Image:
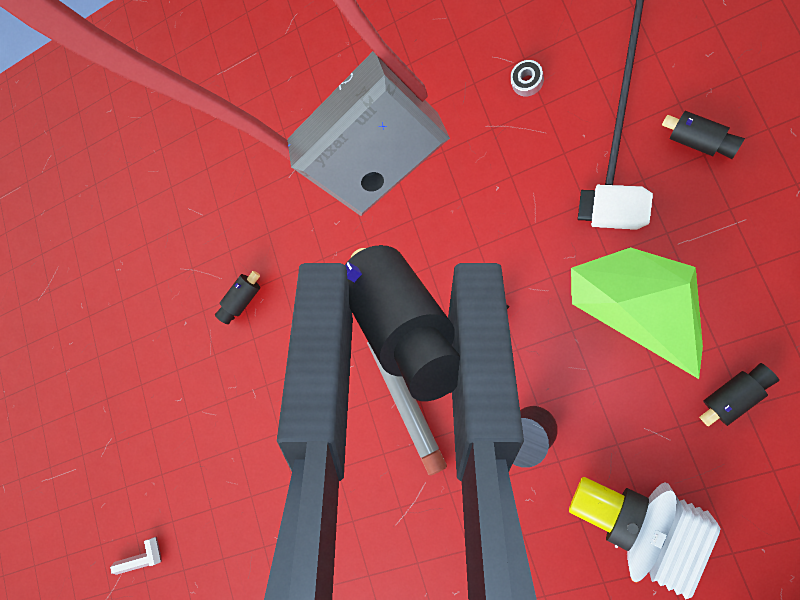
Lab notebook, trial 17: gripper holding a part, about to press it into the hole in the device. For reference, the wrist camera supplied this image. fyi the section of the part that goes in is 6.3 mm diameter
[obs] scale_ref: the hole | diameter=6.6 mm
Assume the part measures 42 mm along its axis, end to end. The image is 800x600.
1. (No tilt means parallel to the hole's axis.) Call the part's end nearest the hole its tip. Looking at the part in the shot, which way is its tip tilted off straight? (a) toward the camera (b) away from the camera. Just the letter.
b

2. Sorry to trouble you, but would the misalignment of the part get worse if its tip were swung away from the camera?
Yes

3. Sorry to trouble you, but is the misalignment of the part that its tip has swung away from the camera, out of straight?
Yes

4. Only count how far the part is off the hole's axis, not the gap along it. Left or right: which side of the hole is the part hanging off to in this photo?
left

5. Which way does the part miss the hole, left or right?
left

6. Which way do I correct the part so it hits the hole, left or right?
right

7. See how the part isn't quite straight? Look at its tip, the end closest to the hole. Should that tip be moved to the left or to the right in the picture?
Right
